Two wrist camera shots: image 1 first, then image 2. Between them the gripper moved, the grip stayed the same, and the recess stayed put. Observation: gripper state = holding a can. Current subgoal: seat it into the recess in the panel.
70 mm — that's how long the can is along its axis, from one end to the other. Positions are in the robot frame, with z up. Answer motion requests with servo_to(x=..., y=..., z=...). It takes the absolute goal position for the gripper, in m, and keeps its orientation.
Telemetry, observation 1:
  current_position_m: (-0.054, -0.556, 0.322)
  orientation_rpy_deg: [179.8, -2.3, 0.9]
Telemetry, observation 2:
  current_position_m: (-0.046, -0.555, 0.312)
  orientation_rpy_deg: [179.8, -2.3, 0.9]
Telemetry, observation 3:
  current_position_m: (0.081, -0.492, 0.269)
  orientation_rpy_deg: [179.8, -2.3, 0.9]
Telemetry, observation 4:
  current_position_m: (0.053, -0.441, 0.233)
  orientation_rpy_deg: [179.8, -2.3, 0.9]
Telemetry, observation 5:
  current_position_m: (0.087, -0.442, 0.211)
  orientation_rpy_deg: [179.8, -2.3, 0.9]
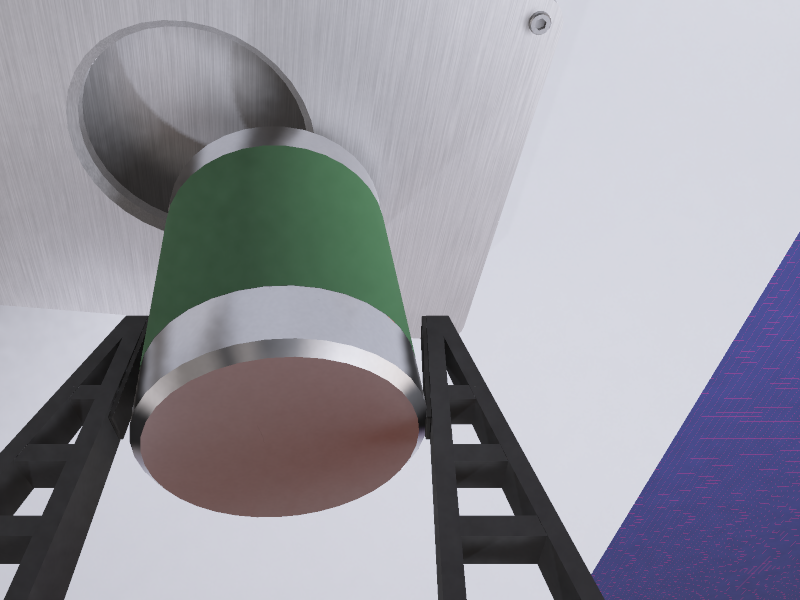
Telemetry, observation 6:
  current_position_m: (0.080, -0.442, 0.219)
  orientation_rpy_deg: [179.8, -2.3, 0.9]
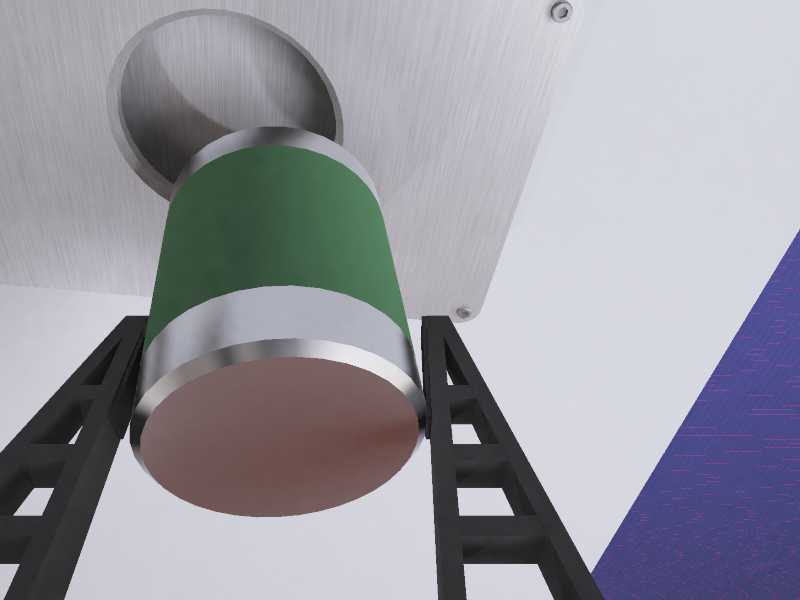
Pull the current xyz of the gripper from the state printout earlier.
(0.080, -0.442, 0.219)
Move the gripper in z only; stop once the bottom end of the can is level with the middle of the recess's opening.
servo_to(x=0.080, y=-0.442, z=0.207)
